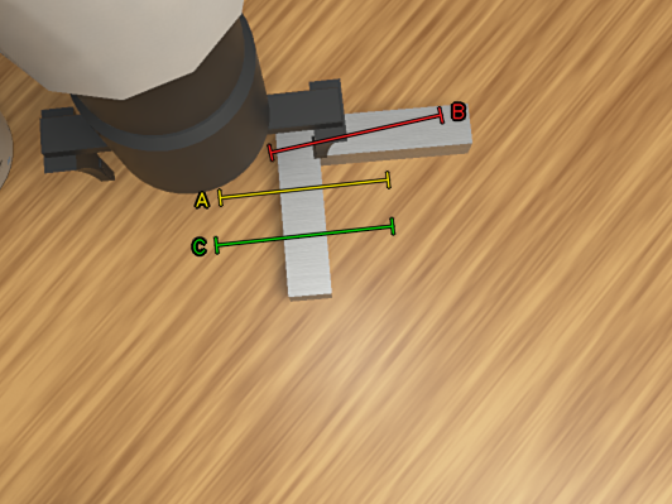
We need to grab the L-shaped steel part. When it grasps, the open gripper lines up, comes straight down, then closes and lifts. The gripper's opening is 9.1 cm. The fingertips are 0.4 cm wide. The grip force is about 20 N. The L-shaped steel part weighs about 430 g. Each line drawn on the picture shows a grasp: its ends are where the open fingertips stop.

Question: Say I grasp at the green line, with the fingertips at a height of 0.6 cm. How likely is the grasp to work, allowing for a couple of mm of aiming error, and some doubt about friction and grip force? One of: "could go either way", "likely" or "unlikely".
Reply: likely
